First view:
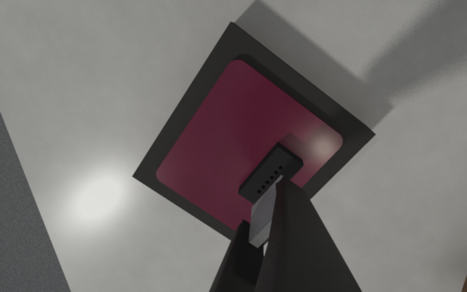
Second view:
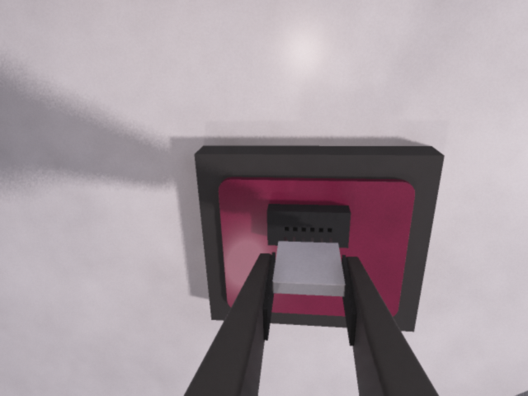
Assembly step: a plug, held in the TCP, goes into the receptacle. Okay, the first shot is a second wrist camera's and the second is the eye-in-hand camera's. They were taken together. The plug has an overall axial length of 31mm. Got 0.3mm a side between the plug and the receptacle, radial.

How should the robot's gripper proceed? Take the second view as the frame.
It's lined up and straight, so push it straight in.

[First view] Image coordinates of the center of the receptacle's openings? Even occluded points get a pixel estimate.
(269, 180)

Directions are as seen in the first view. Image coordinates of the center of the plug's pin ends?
(269, 186)

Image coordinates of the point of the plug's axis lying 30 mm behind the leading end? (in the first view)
(270, 225)

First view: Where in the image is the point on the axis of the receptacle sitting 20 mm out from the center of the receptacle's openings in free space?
(270, 201)

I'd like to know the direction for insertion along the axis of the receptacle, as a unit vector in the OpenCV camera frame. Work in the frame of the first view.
[0.11, -0.37, 0.92]

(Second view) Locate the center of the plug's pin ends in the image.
(307, 238)

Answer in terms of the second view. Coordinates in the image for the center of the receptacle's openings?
(307, 229)

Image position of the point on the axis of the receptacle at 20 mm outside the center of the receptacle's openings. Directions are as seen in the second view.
(308, 256)

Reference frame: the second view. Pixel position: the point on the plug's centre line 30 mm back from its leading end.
(308, 286)

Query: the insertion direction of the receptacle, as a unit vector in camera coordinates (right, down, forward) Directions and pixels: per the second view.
[0.11, -0.37, 0.92]

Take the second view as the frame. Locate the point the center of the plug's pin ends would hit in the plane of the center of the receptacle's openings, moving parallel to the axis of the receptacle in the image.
(307, 229)

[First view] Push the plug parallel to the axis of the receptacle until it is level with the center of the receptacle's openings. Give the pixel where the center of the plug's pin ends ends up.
(269, 179)
